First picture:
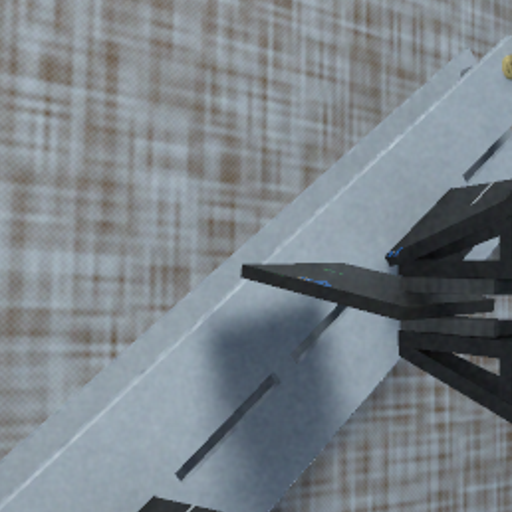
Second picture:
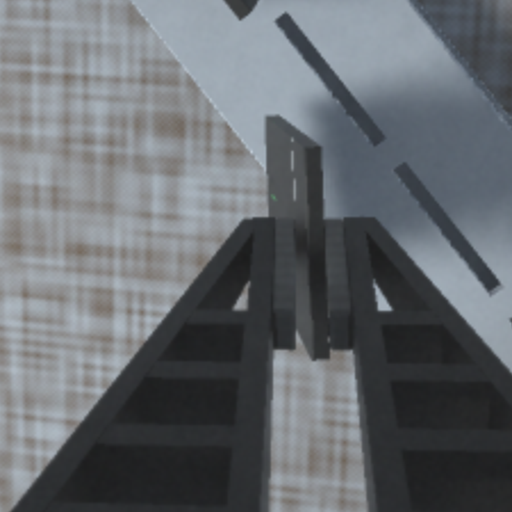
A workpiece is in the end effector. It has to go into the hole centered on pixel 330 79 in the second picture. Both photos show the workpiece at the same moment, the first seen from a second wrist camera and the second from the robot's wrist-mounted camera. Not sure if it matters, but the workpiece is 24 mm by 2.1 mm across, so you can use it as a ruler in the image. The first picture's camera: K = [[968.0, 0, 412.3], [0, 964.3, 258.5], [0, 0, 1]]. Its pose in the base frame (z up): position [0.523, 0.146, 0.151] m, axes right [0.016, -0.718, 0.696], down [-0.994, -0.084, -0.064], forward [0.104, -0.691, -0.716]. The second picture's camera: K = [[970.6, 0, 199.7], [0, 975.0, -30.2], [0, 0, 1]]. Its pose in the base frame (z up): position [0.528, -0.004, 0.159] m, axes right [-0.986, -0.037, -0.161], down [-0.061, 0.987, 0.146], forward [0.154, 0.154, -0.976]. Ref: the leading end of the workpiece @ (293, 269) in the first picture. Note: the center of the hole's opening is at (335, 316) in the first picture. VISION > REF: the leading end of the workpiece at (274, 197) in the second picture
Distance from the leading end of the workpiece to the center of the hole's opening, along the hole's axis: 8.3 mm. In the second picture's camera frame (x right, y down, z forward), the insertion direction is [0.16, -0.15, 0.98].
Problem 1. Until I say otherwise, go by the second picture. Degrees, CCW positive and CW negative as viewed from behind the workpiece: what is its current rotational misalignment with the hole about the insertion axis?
-36°

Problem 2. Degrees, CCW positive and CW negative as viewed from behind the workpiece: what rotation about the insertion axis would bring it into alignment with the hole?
36°

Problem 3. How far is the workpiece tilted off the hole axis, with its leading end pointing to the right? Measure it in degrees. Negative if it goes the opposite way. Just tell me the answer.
-12

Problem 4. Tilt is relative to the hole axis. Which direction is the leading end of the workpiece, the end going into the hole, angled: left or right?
left

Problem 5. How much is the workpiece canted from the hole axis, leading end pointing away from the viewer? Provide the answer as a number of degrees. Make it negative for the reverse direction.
13

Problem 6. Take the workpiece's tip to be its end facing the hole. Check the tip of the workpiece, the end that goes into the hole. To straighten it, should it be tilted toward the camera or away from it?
Toward the camera

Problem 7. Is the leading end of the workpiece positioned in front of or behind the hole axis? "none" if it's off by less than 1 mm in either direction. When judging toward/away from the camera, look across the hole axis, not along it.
Behind

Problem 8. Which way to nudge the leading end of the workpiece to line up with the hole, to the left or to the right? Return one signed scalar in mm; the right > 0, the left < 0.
5

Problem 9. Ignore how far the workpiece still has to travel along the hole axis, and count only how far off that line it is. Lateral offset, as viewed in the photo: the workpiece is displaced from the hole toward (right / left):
Left
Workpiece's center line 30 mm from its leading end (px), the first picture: (441, 306)
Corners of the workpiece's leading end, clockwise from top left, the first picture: (241, 264), (341, 262), (339, 274), (239, 277)
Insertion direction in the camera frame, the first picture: [-0.70, 0.06, 0.72]
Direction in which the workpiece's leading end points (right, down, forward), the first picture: [-0.80, -0.18, 0.58]
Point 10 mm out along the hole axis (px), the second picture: (327, 98)
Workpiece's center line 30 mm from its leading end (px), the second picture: (313, 249)
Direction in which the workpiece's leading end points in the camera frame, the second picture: [-0.07, 0.03, 1.00]
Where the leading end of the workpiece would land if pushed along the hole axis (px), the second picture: (279, 177)
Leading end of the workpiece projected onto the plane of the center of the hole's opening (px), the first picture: (264, 272)
